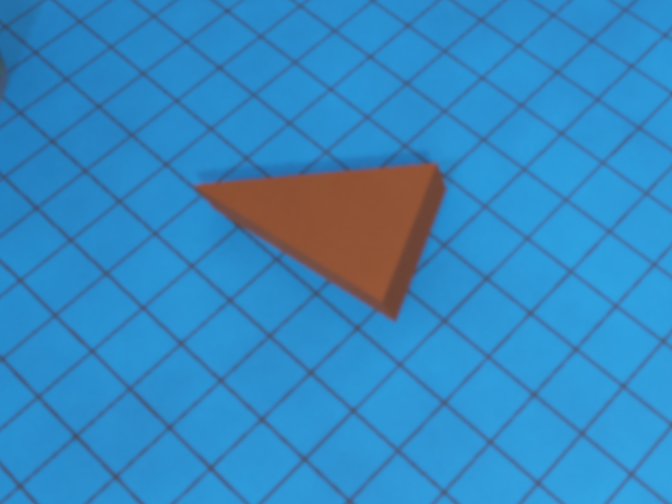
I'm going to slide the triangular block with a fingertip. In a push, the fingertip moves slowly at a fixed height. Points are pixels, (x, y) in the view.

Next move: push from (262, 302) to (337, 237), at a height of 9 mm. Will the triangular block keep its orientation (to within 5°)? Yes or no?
Yes
